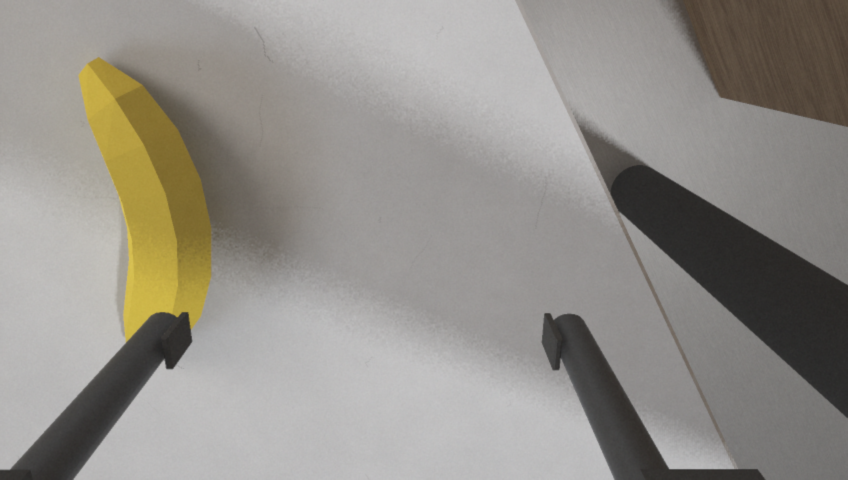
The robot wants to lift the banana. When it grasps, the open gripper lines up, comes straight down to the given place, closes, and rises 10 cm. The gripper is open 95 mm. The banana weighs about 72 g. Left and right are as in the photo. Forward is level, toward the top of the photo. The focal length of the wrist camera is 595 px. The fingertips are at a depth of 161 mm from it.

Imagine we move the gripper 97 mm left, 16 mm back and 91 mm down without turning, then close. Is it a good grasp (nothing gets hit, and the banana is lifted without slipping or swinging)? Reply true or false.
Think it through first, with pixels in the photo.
Open fingertips: (42, 258) and (268, 259)
Their height above the table: 11 mm
Way in: clear.
The fingers overlap it by 19 mm from their tips.
Width at the pads: 36 mm
Once gripped, the pads press on it about 15° from head-on.
Weight: about 72 g
Center of mass: (155, 227), 17 mm horizontally from the middle of where it's gripped
The pads can hold that.
Answer: true

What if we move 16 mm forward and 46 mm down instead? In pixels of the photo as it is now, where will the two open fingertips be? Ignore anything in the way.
(233, 216) and (518, 218)

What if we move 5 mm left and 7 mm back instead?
(175, 349) and (522, 350)
